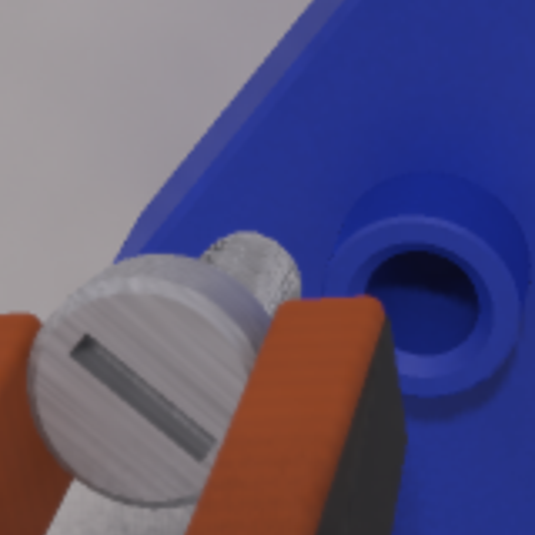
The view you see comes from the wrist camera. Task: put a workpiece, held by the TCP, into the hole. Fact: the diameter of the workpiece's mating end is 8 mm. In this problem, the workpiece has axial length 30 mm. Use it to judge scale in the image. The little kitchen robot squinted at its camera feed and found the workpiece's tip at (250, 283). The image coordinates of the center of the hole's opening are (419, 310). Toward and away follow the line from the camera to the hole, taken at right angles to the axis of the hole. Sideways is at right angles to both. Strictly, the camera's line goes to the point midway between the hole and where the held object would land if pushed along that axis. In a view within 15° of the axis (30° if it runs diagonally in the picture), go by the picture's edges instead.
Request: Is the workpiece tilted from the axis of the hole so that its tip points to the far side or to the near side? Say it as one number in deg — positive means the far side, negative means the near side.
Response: 10
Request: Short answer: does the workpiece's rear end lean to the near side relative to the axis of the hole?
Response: yes
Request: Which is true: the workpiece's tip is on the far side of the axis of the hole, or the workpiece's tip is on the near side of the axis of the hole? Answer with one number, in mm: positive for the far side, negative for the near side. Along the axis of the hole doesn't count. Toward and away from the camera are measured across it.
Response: -3.5
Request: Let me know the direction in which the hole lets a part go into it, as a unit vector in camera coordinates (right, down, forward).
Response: [0.00, -0.53, 0.85]
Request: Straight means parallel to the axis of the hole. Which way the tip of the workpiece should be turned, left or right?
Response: It should be turned to the left.
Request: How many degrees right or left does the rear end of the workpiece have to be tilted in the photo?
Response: 5° right.
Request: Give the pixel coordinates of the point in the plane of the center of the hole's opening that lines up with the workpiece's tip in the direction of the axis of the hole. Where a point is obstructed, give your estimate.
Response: (281, 215)
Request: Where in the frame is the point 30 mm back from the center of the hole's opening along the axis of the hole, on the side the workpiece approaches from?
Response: (365, 493)
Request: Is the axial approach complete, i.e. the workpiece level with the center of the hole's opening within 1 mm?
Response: no
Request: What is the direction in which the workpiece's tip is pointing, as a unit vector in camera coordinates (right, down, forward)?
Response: [0.02, -0.36, 0.93]
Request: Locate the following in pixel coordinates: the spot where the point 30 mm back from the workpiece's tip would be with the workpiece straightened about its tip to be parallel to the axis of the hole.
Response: (164, 480)
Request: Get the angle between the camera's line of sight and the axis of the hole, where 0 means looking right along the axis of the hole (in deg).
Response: 26 degrees
